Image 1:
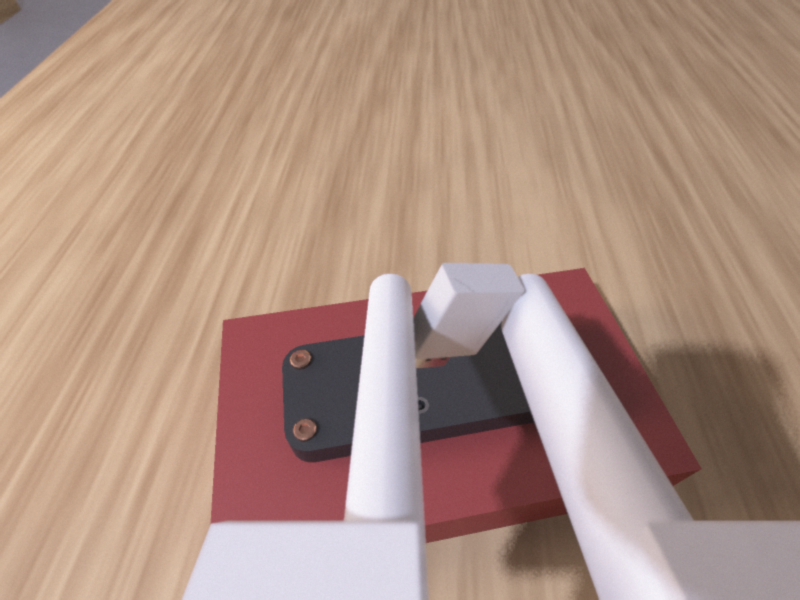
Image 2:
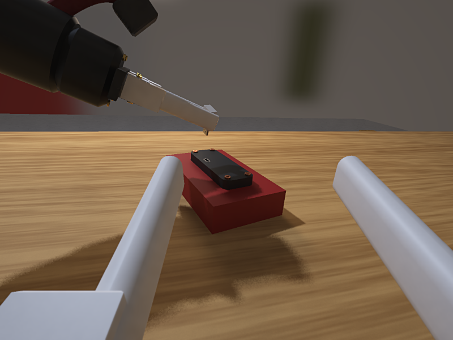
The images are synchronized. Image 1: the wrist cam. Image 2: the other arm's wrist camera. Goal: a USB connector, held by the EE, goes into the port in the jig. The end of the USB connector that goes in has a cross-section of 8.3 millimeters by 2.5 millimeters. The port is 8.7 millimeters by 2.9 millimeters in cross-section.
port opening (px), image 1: (409, 406)
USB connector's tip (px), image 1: (428, 362)
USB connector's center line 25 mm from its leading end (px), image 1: (478, 286)
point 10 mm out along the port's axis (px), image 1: (410, 390)
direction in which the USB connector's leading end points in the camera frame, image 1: [-0.30, 0.64, 0.71]
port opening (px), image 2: (206, 160)
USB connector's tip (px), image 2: (205, 133)
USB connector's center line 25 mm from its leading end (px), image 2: (209, 110)
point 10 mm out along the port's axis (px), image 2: (207, 151)
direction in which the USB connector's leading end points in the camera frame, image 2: [-0.22, 0.77, 0.60]
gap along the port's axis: 29 mm
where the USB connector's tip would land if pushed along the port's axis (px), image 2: (204, 161)
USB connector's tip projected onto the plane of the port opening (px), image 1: (422, 418)
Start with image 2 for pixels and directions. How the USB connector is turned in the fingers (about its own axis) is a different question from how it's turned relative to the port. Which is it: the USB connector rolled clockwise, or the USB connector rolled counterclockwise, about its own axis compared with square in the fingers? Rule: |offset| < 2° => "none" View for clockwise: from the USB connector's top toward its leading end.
counterclockwise
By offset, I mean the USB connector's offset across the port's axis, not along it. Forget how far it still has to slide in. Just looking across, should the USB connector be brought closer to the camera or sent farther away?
farther away
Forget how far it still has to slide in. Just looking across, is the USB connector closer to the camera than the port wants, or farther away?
closer
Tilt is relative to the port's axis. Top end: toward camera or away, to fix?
away
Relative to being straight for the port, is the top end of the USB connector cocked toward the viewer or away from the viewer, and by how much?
Toward the viewer, 16°
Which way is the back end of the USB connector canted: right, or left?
It's canted right.
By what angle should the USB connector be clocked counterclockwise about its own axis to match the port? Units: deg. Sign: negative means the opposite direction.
-5
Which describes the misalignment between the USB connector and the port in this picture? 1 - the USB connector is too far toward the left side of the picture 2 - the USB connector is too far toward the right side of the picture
1
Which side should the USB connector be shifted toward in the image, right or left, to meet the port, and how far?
Right, 2 mm
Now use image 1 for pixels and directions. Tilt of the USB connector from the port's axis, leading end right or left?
left
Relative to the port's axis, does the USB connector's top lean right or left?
right
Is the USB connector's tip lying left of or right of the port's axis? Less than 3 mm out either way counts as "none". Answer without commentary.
right
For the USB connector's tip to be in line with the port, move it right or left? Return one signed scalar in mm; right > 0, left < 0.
-4
